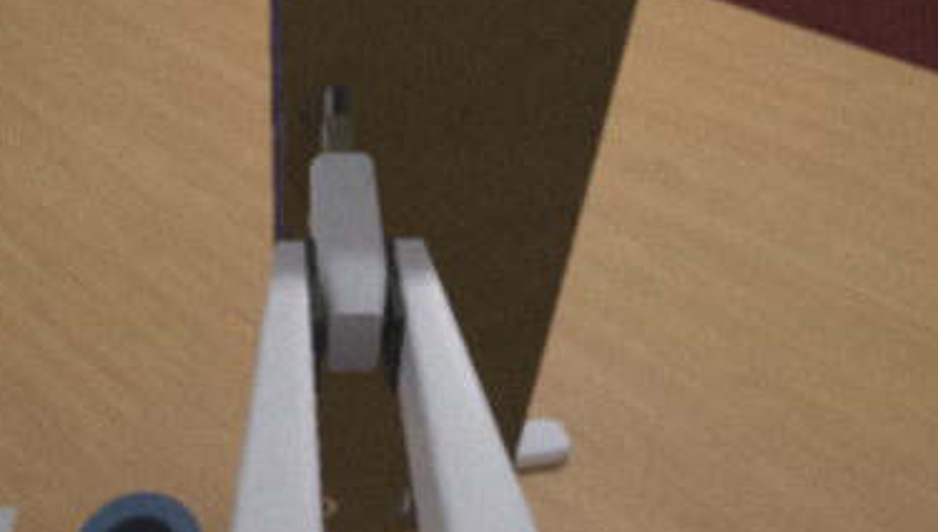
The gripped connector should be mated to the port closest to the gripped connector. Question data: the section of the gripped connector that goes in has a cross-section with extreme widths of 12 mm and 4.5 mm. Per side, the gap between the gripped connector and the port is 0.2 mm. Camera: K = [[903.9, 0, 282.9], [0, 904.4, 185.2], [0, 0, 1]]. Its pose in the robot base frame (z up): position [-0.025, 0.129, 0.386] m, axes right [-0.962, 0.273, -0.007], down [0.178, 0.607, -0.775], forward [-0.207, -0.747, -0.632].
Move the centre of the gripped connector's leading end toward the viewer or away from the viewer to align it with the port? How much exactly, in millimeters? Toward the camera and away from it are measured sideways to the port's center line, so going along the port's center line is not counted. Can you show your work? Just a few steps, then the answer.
Tip at [335, 142], port at [333, 115]
Gap along the axis ≈ 7.7 mm
Pushed straight in, it lands at [332, 115]
Its miss has a component of 0.1 px toward the viewer
Scale that way ≈ 4.68 px/mm
Offset = 0.1 / 4.68 = 0.0 mm
So: 0.0 mm
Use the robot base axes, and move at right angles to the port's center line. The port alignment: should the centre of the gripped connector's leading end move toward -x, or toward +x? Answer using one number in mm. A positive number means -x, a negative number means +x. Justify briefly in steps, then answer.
Move to the right ≈ 0.2 mm, along [-0.96, 0.25, 0.12]
Move away from the viewer ≈ 0.0 mm, along [-0.11, 0.03, -0.99]
x: 0.2 × -0.96 + 0.0 × -0.11 = -0.2 mm
So: 0.2
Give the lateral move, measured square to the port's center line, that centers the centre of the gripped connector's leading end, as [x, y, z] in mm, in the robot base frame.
[-0.2, 0.0, 0.0]
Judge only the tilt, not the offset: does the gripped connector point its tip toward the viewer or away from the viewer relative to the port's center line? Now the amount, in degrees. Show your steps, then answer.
If it were straight, the gripped connector would be seen about 37° from end-on
It's seen about 42° from end-on
Its tail end leans 42 - 37 = 5° away from the viewer, so its tip points toward the viewer
So: toward, 5°
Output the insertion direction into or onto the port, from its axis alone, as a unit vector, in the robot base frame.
[-0.25, -0.97, 0.00]
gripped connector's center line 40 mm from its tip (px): [353, 337]
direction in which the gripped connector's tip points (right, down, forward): [-0.02, -0.71, 0.71]
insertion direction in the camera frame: [-0.02, -0.63, 0.77]
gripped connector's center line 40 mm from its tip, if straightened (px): [355, 318]
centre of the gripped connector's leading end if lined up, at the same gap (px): [336, 142]
